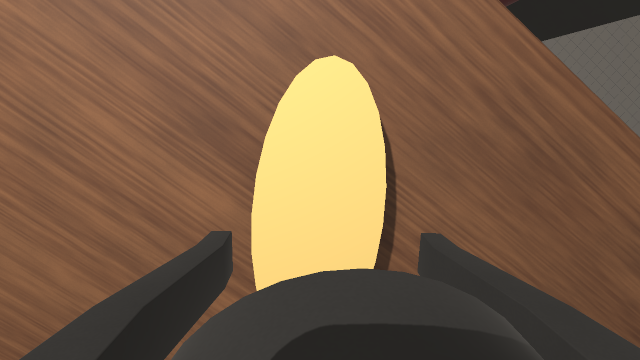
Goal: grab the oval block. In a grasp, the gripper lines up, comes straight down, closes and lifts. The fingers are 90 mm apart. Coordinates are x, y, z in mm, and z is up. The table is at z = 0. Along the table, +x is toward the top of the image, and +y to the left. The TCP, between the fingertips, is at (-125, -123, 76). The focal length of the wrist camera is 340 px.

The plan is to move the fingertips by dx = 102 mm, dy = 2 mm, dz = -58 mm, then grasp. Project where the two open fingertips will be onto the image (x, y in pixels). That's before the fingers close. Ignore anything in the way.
(240, 44) and (395, 49)

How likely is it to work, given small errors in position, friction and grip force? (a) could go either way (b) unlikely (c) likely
b

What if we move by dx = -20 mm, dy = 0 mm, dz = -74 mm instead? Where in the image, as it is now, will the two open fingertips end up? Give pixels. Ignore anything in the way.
(257, 233) and (384, 234)

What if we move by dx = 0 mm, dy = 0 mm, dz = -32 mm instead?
(244, 227) and (401, 229)

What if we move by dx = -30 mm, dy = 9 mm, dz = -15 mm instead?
(225, 291) and (391, 292)

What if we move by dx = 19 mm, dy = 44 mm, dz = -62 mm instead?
(182, 182) and (323, 185)

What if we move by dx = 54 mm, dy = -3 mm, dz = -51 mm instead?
(250, 129) and (401, 132)

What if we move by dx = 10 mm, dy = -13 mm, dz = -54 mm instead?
(271, 200) and (413, 201)

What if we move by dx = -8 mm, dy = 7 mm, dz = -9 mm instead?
(224, 258) and (399, 259)

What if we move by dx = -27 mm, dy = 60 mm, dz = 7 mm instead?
(102, 312) and (295, 312)
